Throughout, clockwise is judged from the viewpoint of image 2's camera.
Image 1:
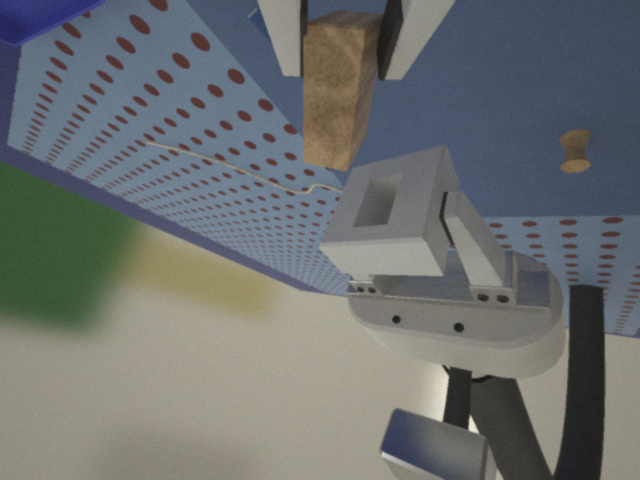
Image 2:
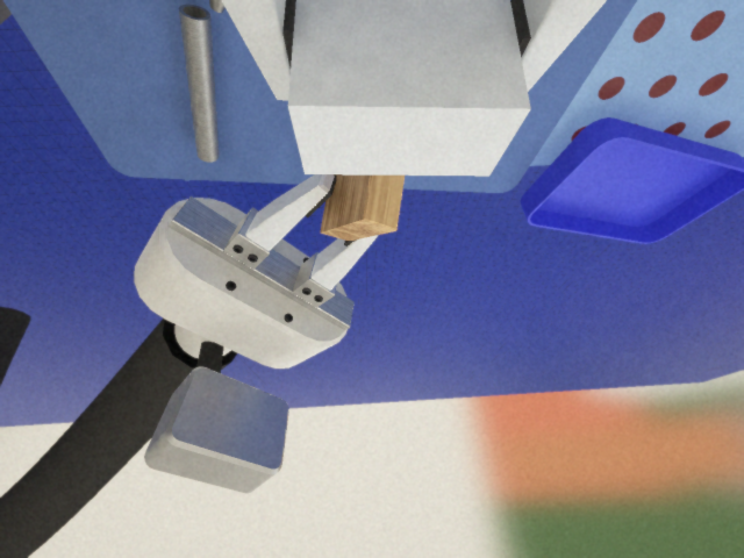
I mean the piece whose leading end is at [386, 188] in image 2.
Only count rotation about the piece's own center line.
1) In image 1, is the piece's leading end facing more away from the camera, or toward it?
away

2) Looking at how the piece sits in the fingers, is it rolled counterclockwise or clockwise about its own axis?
counterclockwise
